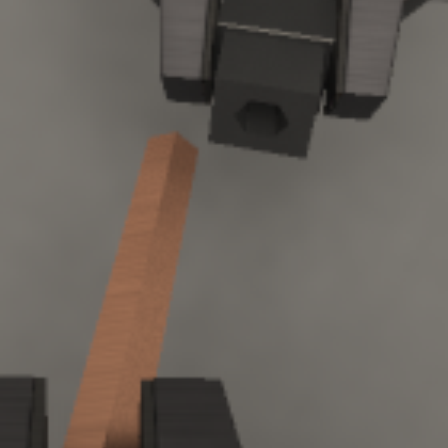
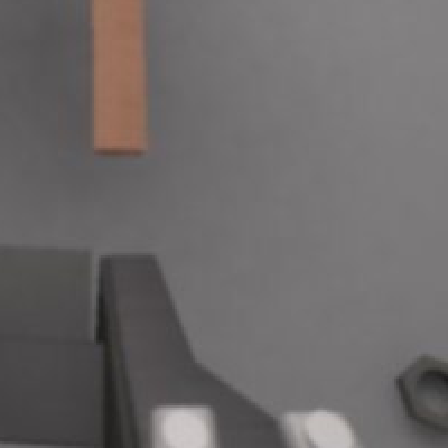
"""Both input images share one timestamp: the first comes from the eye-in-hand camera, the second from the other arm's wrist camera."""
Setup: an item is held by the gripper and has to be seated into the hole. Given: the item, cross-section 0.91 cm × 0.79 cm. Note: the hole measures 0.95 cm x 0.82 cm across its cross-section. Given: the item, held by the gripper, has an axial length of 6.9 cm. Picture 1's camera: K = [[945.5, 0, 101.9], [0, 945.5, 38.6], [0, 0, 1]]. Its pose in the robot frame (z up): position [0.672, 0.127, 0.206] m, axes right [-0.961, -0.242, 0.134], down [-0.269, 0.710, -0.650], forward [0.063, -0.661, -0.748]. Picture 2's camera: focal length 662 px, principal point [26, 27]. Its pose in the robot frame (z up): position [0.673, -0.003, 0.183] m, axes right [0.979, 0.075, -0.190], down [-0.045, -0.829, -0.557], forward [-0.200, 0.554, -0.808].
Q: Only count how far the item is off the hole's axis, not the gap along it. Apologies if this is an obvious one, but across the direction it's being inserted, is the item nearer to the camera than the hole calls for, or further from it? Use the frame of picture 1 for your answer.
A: nearer
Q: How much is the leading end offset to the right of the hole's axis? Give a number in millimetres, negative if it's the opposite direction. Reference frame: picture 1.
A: -13.2
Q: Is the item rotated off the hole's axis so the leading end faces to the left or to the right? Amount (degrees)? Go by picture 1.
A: Left, 1 degree
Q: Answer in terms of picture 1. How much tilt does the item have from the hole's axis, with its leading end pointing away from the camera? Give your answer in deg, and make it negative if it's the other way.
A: 15
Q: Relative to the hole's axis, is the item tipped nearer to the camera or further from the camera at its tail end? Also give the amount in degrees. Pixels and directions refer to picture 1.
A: Nearer, 15 degrees
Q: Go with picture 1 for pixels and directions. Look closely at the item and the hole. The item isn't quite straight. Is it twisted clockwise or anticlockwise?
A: anticlockwise
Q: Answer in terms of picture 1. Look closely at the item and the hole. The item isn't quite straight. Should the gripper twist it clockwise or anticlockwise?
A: clockwise
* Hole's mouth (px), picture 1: [261, 119]
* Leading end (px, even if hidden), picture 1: [171, 153]
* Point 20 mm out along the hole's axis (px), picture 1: [247, 212]
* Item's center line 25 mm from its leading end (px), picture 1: [147, 257]
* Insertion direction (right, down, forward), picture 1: [0.23, -0.65, 0.72]
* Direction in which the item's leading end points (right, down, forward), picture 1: [0.19, -0.45, 0.87]
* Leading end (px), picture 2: [120, 154]
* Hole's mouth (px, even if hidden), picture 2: [33, 257]
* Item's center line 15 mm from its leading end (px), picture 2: [118, 60]
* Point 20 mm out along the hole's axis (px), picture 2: [40, 133]
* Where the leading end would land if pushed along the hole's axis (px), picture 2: [121, 255]
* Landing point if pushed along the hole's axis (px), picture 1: [187, 86]
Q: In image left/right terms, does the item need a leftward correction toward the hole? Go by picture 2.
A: Yes
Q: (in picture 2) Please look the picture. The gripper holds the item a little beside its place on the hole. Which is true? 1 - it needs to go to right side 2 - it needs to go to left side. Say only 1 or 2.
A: 2
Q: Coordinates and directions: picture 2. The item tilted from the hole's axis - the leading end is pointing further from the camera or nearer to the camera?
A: Further
